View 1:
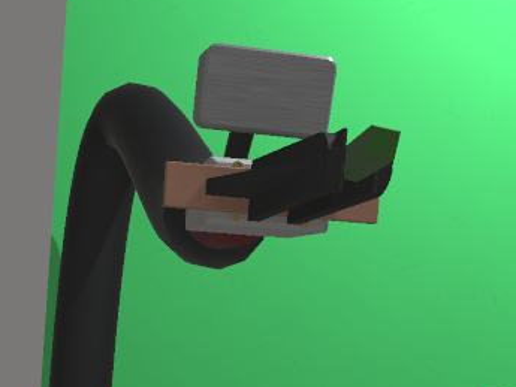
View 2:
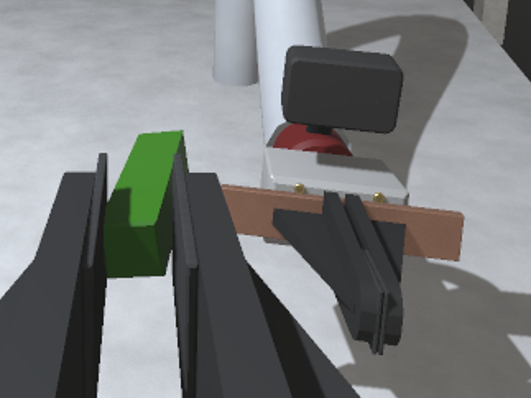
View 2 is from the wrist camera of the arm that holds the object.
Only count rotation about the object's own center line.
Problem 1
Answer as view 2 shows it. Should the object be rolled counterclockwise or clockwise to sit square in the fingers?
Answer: Clockwise

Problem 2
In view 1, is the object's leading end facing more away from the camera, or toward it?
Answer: Toward

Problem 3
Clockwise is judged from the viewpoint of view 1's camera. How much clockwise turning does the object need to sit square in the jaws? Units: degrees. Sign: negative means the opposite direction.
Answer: -9

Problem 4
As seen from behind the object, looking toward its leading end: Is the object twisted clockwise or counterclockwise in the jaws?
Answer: Counterclockwise

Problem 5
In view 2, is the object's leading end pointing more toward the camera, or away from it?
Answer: Away
